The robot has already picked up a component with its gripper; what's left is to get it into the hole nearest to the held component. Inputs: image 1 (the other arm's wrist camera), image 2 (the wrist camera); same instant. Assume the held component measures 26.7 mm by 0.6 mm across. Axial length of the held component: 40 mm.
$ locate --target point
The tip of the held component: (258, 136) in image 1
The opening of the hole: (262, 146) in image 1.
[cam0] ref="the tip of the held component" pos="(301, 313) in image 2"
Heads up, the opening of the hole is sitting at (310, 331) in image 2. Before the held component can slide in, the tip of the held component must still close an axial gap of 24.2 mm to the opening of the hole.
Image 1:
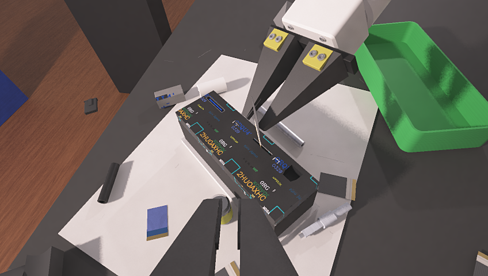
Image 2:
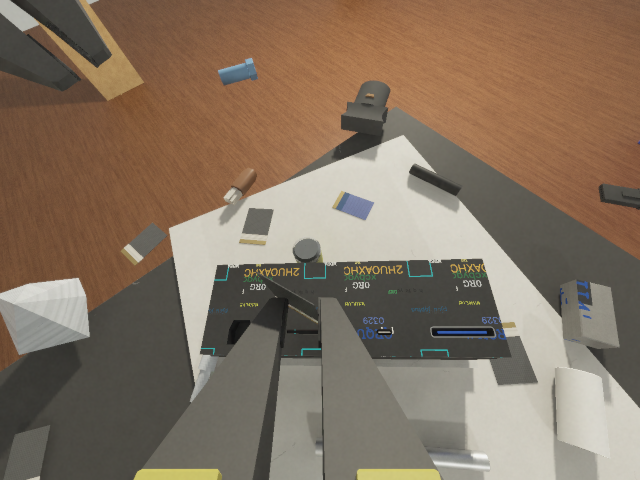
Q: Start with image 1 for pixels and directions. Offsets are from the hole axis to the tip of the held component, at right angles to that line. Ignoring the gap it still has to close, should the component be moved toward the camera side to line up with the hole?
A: No
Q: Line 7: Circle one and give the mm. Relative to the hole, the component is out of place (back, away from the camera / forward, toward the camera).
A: Forward, toward the camera, 5.5 mm
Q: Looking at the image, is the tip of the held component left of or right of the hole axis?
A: Left
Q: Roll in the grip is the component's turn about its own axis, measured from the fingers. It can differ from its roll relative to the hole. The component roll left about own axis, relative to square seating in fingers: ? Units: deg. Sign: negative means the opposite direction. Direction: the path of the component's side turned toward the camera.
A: +31
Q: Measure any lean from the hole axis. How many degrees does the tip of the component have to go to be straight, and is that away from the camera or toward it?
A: 3°, toward the camera
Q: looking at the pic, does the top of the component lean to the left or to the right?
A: left
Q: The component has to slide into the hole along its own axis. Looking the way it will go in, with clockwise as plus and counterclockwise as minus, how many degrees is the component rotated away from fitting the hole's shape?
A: +30°
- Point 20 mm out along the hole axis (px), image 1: (261, 134)
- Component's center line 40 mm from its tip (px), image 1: (254, 107)
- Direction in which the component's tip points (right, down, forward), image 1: [0.11, 0.57, 0.81]
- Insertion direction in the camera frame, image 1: [0.07, 0.61, 0.79]
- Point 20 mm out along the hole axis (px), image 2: (305, 327)
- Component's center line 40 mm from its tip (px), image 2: (283, 287)
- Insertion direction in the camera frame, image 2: [0.10, 0.44, 0.89]
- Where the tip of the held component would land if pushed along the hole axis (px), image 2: (307, 320)
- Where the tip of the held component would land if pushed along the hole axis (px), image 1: (258, 151)
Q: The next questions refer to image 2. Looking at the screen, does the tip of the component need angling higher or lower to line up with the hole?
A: Higher
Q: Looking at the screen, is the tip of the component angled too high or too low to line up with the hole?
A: Too low
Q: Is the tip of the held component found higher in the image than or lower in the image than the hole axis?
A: Higher
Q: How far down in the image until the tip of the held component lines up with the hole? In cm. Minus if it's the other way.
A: +0.62
